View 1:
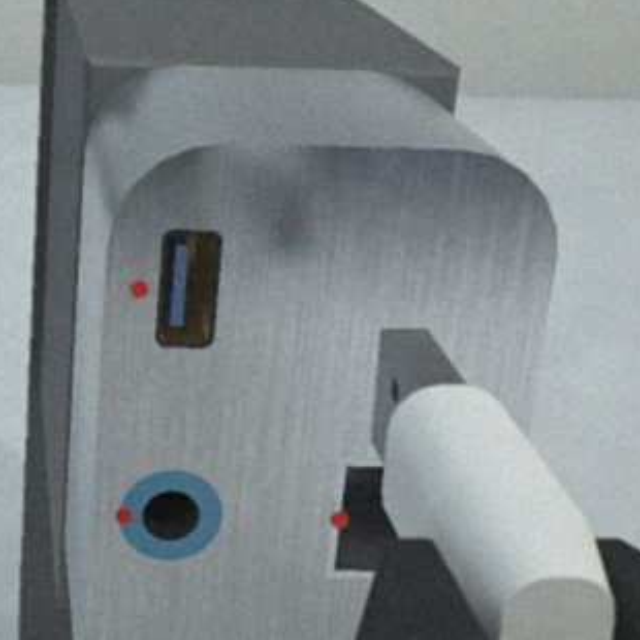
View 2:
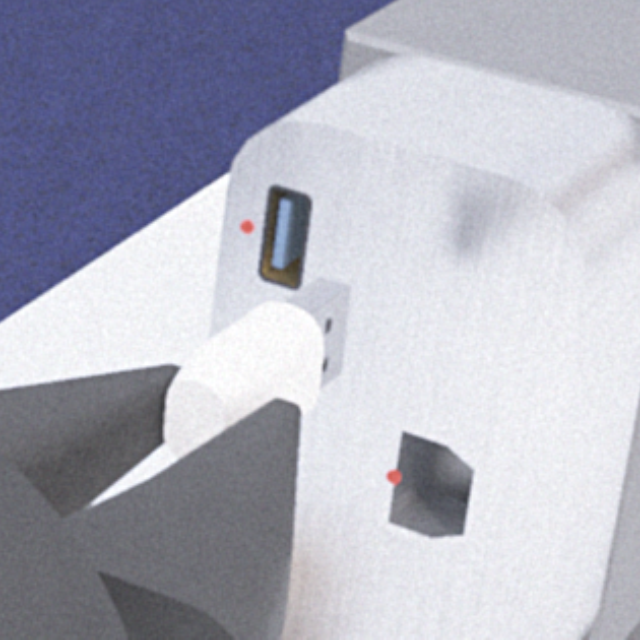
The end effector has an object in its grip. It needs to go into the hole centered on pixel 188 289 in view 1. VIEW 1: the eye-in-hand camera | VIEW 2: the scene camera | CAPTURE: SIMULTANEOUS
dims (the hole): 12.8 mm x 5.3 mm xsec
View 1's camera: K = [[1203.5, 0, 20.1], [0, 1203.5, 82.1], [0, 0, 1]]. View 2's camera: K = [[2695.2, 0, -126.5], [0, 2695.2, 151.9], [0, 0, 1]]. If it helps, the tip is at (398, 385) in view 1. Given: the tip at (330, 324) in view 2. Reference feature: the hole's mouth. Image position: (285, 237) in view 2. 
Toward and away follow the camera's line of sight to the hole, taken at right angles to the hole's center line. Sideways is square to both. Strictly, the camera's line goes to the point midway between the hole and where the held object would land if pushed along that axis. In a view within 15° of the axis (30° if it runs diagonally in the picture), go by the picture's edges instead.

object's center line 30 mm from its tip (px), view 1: (529, 602)
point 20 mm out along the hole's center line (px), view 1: (221, 381)
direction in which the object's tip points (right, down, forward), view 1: [0.00, -0.26, 0.97]
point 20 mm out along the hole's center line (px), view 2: (214, 286)
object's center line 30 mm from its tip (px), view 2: (212, 410)
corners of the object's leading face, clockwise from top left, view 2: (318, 275), (352, 285), (342, 374), (310, 363)
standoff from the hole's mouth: 20.8 mm
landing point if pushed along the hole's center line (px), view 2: (400, 270)
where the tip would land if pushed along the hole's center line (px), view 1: (337, 290)

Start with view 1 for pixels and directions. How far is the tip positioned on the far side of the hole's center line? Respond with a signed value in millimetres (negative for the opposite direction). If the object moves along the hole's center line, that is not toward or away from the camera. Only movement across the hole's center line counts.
7.7

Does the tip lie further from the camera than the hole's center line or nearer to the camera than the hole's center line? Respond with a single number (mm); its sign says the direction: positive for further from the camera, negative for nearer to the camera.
7.7

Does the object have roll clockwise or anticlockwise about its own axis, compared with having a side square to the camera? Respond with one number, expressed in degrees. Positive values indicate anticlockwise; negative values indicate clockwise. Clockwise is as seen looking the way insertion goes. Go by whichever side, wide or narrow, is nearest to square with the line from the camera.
-32

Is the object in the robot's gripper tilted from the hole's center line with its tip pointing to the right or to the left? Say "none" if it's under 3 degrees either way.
none

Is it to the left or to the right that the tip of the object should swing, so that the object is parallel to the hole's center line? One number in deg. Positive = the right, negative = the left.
-1

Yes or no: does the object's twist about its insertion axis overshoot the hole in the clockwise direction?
No

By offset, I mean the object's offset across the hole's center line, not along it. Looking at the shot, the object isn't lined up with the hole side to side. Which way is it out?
Right

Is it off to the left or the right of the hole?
right

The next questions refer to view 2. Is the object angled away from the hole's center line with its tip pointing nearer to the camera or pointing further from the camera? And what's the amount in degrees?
nearer, 1 degree

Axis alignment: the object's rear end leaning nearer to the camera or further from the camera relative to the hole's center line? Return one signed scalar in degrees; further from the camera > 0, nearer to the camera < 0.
1

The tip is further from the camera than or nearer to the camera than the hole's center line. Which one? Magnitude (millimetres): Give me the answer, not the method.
nearer, 11.1 mm

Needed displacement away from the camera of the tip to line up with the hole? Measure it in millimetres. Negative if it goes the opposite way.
11.1

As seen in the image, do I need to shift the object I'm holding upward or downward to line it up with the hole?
upward

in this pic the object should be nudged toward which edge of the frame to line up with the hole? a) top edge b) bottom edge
a
